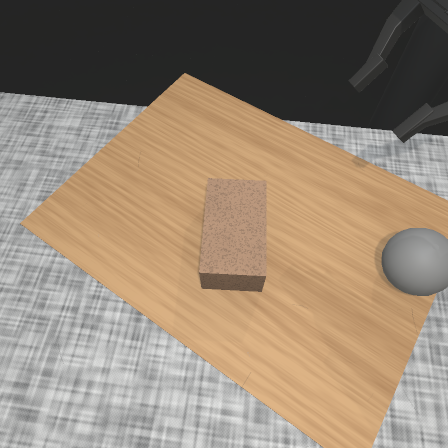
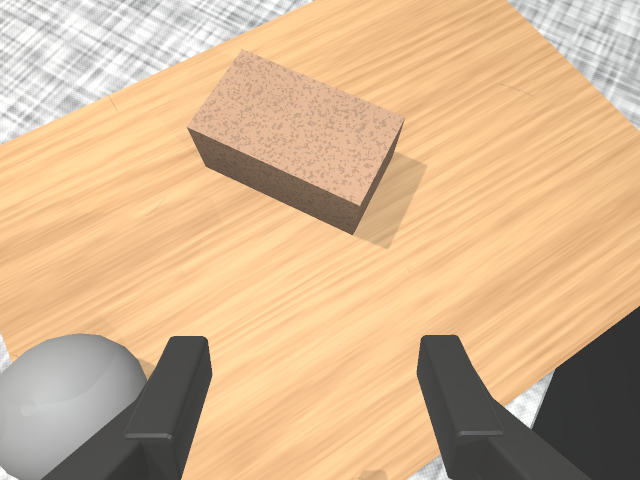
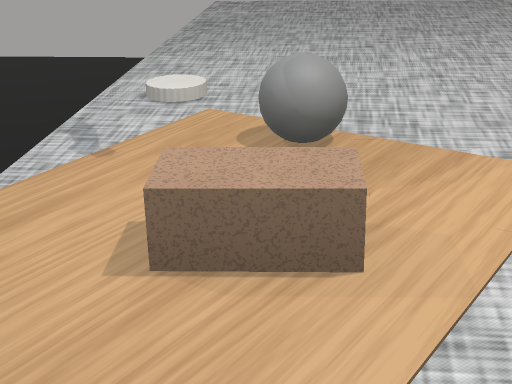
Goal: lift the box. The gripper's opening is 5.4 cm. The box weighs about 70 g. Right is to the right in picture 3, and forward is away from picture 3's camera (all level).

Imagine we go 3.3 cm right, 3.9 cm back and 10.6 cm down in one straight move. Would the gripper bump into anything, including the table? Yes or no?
No
